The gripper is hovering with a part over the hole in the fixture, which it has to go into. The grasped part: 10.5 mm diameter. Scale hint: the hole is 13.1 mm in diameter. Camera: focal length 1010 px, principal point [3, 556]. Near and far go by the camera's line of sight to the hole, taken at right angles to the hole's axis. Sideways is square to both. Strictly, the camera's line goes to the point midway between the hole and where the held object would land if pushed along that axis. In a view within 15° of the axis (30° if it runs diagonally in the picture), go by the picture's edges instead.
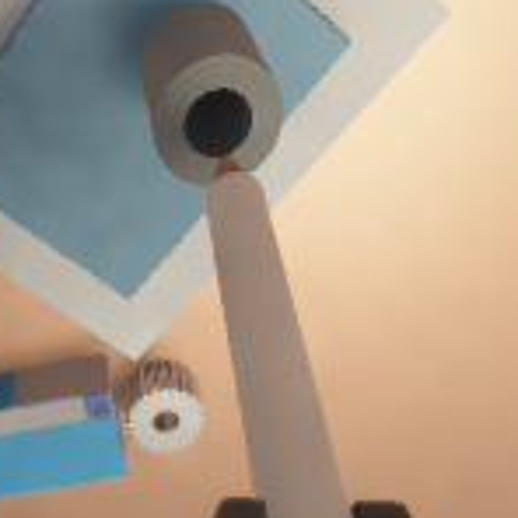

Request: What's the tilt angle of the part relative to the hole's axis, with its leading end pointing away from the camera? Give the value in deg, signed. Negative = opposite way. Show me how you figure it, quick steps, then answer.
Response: If it were straight, the part would be seen about 22° from end-on
It's seen about 23° from end-on
Its tail end leans 23 - 22 = 1° away from the camera, so its leading end points towards the camera
Final answer: -1
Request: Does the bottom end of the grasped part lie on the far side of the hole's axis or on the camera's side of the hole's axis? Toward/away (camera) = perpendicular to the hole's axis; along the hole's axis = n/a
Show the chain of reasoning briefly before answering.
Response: Leading end at [224, 153], hole at [218, 123]
Gap along the axis ≈ 1.6 mm
Pushed straight in, it lands at [223, 150]
Its miss has a component of 26.5 px away from the camera
Scale that way ≈ 4.99 px/mm
Offset = 26.5 / 4.99 = 5.3 mm
Final answer: far side
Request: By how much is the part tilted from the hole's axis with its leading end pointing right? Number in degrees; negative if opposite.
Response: +3
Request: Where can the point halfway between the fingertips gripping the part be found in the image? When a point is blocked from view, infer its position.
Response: [300, 512]
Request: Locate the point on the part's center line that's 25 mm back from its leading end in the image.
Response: [236, 210]
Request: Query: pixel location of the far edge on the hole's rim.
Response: [228, 154]
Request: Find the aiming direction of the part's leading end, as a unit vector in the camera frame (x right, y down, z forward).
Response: [0.07, -0.69, 0.72]
